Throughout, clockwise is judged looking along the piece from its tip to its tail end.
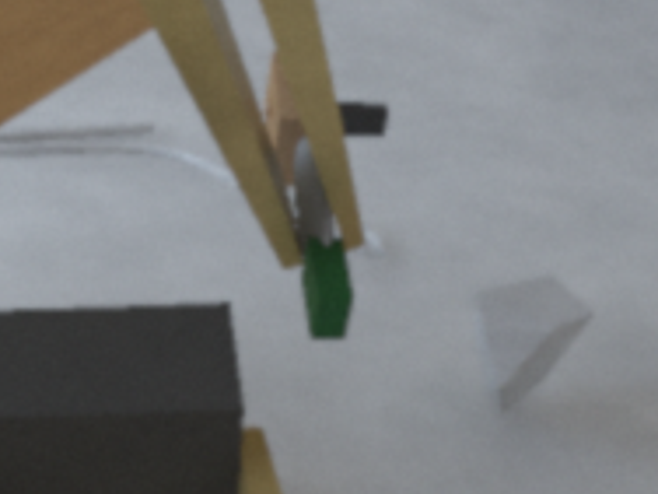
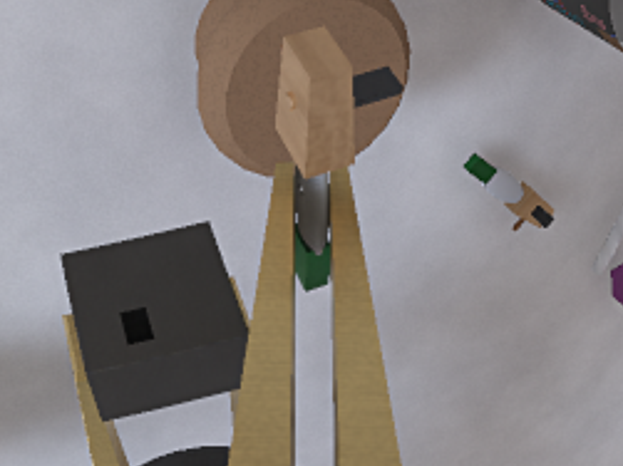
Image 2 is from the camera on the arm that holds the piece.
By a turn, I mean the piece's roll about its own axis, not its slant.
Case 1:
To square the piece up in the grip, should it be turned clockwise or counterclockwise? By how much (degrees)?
23.0° counterclockwise
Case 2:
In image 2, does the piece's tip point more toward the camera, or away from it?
Away
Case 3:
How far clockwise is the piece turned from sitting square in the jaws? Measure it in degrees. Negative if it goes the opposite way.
23.0
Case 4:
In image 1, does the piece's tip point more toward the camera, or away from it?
Toward
